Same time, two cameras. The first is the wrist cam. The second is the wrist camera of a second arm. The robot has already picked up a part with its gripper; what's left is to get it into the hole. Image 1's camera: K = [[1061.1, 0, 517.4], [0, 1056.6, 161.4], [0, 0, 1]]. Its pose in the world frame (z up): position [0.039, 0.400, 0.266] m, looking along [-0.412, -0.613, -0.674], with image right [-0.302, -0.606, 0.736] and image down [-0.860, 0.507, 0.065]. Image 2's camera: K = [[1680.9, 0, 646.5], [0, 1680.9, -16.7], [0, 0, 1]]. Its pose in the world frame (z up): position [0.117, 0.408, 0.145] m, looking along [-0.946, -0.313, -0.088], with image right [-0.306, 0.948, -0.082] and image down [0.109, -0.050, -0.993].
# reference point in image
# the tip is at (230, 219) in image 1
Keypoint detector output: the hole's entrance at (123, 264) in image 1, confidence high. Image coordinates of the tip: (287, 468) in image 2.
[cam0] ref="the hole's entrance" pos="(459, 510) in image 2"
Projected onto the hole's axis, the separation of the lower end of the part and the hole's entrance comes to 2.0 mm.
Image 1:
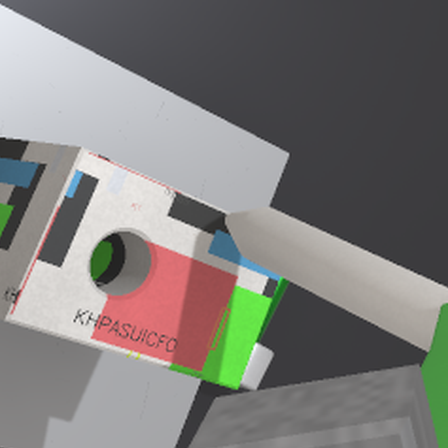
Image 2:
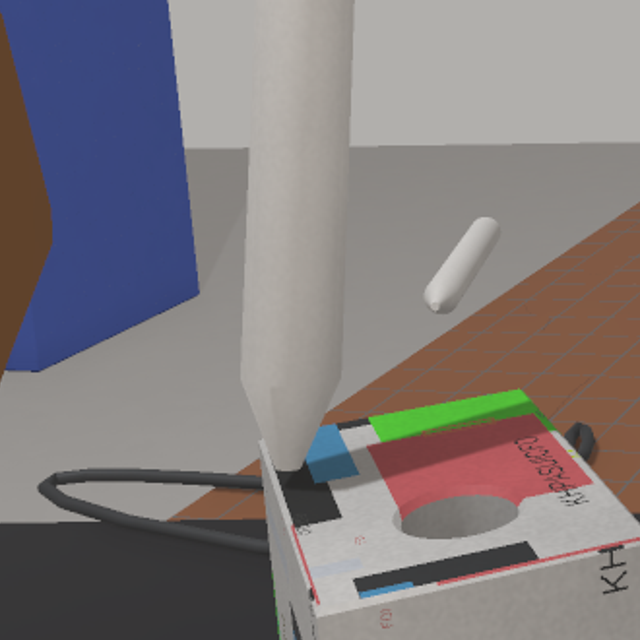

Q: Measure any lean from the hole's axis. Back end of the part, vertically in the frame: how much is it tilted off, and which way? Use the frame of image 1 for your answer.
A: 10°, down
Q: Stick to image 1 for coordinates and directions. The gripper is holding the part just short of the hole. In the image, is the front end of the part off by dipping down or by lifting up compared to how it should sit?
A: up
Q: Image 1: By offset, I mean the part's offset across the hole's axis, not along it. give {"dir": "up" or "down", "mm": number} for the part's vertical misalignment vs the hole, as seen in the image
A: {"dir": "up", "mm": 13}
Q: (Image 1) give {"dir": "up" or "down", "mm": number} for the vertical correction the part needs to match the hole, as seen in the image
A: {"dir": "down", "mm": 13}
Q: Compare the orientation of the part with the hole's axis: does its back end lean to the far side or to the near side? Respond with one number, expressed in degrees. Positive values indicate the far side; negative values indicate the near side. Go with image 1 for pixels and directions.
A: 6
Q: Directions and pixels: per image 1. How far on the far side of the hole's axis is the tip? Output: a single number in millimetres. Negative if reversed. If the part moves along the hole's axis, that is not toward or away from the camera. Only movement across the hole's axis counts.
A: 19
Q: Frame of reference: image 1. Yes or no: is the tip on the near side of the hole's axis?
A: no
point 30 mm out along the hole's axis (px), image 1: (208, 286)
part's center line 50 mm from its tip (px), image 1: (398, 300)
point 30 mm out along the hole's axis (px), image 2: (432, 232)
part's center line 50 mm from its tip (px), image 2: (304, 23)
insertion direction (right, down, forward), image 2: [0.08, 0.99, 0.09]
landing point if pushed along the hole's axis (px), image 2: (289, 485)
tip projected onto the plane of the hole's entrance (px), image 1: (225, 218)
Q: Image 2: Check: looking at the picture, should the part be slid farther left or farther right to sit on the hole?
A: Farther right
